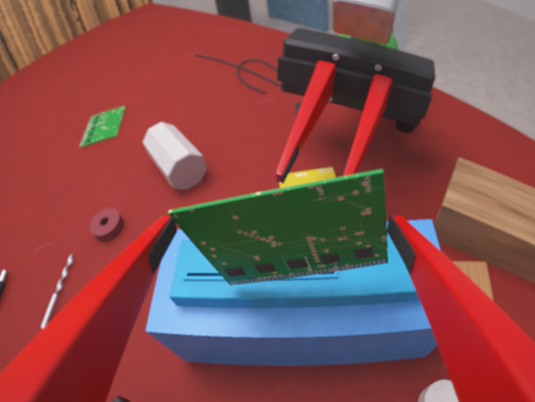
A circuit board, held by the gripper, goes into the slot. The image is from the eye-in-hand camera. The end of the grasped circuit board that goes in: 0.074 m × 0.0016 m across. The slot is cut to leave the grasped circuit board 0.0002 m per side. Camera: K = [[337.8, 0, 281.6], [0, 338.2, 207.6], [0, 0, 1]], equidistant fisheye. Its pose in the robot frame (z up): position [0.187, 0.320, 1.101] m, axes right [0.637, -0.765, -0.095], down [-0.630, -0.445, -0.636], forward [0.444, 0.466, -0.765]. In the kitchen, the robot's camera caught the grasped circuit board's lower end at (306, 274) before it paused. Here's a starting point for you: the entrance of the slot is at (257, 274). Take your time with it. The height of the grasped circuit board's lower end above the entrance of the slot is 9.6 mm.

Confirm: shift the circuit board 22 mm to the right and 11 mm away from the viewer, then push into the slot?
Not yet. That move goes the wrong way. Tilt the circuit board's back end 10 degrees to the right, pivoting on its leading end. Shift the circuit board 22 mm to the left and 11 mm away from the viewer. Then push it straight in.
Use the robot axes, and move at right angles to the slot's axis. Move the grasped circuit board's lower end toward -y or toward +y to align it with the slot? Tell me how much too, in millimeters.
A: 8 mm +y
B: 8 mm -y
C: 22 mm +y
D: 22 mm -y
C
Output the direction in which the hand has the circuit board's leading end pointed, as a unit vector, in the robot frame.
[0.12, -0.13, -0.98]
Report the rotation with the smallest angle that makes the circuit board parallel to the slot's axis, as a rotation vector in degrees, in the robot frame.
[8, 7, 0]
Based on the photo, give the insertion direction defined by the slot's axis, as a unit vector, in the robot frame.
[0.00, 0.00, -1.00]
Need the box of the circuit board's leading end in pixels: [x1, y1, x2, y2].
[233, 260, 384, 285]
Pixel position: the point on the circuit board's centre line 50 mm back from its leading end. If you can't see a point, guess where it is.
(273, 206)
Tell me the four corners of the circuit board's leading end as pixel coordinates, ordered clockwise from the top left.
(233, 282), (384, 260), (384, 263), (233, 285)
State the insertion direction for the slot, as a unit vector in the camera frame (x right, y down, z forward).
[0.10, 0.64, 0.77]
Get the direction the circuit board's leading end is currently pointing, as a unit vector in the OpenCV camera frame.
[0.27, 0.61, 0.74]
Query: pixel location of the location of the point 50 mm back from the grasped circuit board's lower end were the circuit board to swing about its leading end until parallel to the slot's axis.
(300, 202)
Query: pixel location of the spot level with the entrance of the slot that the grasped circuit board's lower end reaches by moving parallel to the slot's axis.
(306, 284)
